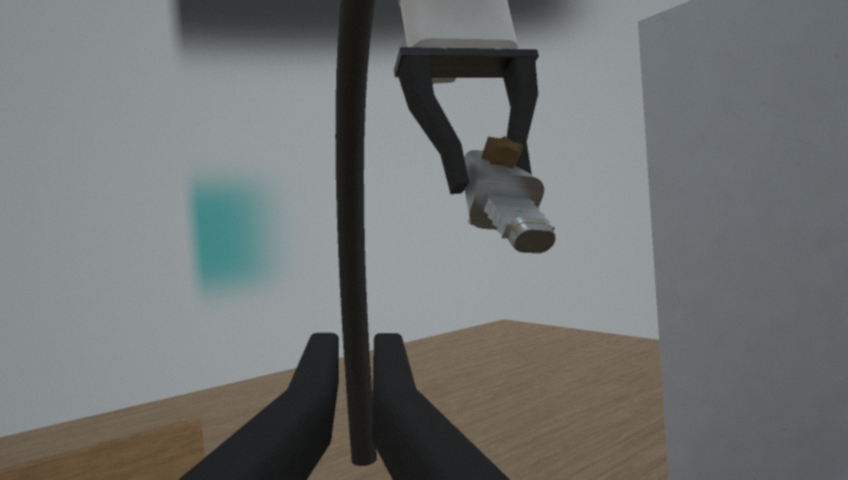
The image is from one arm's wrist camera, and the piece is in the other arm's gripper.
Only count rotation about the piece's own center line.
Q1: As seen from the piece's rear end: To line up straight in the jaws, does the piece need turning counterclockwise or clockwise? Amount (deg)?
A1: 9 deg clockwise
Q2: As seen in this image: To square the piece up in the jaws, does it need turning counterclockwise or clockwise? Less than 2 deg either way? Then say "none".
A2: Counterclockwise
